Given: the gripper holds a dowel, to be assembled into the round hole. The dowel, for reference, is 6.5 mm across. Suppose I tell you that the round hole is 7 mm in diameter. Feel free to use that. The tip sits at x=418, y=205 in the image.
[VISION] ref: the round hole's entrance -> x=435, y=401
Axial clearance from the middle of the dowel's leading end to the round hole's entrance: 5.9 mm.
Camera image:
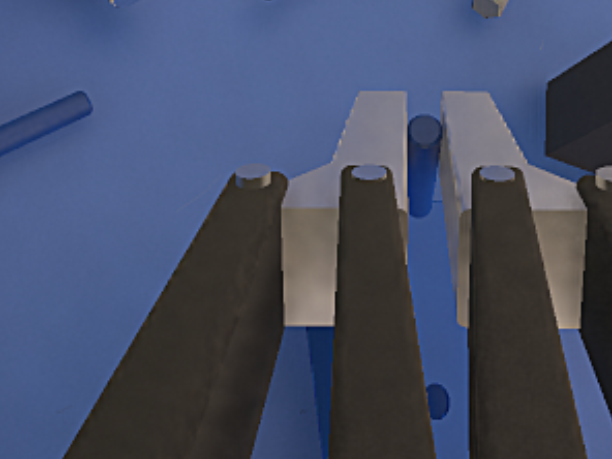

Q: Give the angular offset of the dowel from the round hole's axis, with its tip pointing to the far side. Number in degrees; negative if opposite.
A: 25.0

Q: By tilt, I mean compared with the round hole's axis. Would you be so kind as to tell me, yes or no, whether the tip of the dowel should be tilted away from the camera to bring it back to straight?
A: No

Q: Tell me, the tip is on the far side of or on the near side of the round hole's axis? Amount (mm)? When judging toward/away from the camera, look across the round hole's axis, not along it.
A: far side, 6.6 mm

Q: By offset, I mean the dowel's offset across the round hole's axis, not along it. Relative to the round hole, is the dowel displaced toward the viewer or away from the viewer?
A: Away from the viewer
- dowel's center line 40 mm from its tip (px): x=423, y=147
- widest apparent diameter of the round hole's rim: 37 px
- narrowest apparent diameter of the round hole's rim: 28 px
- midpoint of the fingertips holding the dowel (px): x=422, y=132
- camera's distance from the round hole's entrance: 17.4 cm
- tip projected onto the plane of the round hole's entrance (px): x=407, y=211
